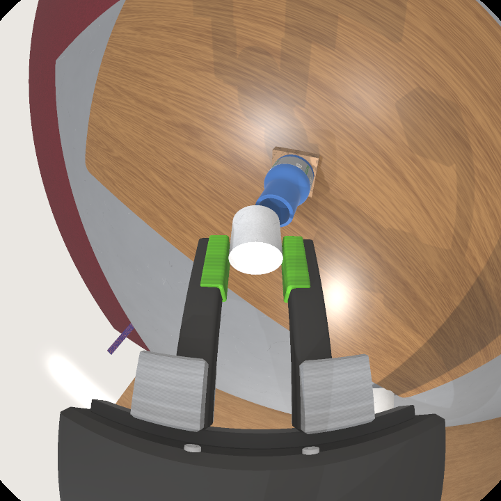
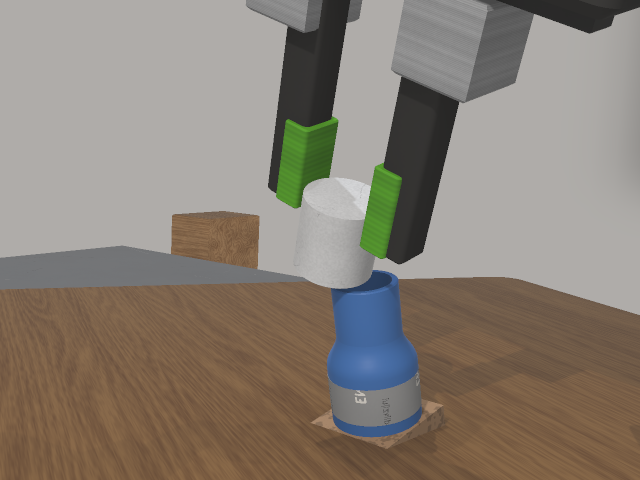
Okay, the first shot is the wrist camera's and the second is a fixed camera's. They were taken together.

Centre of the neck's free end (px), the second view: x=364, y=281
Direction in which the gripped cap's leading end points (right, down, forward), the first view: [0.03, -0.78, 0.63]
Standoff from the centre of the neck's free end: 6.1 mm
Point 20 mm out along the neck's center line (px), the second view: x=358, y=222
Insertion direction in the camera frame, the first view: [0.37, -0.70, 0.61]

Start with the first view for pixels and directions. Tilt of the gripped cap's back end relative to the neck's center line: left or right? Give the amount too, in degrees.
19.8 degrees right

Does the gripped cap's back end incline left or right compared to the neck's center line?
Right
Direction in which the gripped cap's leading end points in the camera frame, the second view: [-0.14, 0.84, 0.53]
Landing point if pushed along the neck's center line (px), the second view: x=334, y=283
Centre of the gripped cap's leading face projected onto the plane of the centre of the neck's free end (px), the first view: x=259, y=216

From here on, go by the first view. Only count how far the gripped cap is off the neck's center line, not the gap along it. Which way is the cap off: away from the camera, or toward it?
away

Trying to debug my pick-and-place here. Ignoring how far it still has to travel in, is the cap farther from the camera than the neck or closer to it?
Farther
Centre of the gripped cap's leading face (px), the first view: x=256, y=223
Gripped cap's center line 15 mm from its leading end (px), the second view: x=339, y=226
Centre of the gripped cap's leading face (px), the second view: x=332, y=265
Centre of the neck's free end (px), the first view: x=273, y=212
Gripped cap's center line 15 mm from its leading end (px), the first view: x=255, y=243
